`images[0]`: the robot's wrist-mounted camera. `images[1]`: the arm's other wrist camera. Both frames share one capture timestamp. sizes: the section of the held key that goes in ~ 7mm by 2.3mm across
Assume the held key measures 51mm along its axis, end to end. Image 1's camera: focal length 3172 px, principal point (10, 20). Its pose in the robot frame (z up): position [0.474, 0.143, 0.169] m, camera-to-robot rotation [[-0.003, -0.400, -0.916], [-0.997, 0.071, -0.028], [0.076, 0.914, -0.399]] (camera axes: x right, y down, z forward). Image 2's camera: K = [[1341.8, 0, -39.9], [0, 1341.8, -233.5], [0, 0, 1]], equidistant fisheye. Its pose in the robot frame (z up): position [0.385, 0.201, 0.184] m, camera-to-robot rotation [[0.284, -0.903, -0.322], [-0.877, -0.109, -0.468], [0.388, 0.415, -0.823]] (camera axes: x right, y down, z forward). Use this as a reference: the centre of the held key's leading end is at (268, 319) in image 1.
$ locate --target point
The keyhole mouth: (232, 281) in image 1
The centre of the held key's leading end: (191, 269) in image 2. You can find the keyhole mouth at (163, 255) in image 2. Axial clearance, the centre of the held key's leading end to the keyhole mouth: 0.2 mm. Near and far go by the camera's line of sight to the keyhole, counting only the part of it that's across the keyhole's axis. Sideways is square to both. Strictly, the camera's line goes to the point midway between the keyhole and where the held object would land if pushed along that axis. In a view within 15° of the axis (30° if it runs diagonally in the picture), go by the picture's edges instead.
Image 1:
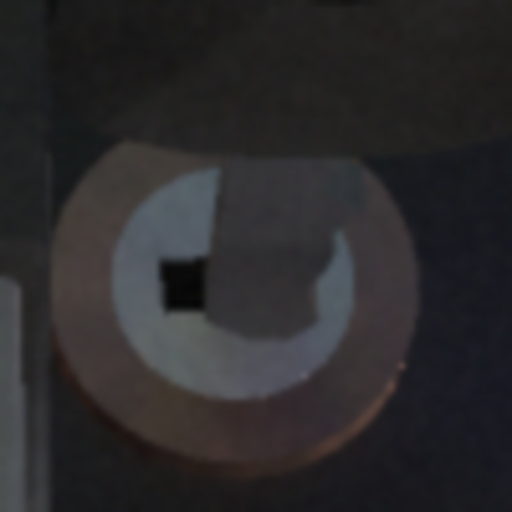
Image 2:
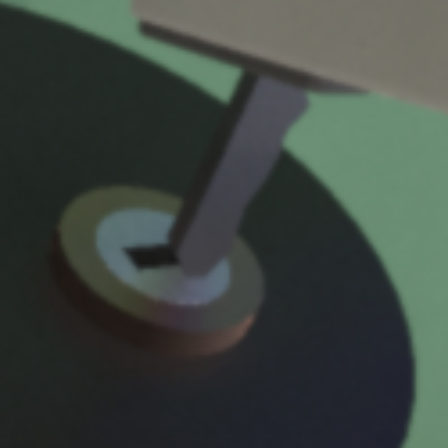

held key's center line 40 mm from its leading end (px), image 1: (328, 12)
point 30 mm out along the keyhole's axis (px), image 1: (274, 63)
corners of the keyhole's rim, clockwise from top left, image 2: (120, 248), (188, 240), (205, 262), (137, 270)
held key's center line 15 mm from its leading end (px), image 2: (254, 138)
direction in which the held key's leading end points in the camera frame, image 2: [-0.27, 0.91, 0.32]
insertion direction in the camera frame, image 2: [-0.28, 0.90, 0.32]
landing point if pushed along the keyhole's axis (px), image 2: (190, 270)
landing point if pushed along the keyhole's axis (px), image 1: (268, 320)
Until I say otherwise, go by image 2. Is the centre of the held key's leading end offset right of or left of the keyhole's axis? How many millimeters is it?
right, 2.8 mm
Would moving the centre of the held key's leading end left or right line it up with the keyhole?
left
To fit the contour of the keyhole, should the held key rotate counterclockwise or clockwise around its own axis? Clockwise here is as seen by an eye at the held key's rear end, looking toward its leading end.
counterclockwise
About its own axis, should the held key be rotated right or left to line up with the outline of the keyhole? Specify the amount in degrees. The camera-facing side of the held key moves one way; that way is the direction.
right, 4°
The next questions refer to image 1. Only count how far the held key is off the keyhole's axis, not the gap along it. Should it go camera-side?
No.
